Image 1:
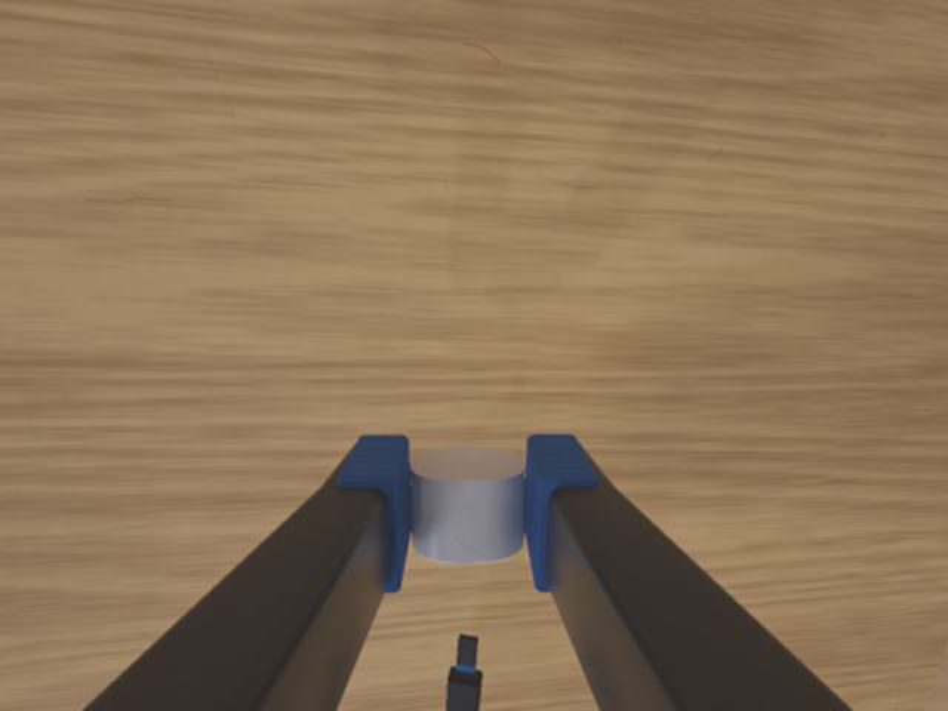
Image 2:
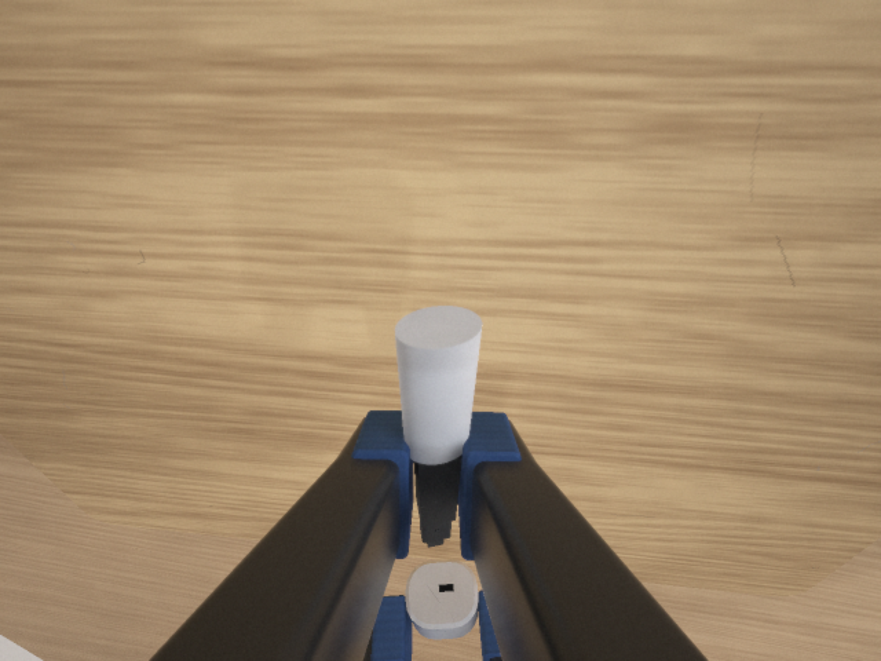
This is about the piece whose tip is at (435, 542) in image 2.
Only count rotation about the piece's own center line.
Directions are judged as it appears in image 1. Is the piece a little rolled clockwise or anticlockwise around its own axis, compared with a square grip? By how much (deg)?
clockwise, 12.3°
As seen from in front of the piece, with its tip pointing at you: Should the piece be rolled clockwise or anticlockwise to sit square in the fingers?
anticlockwise
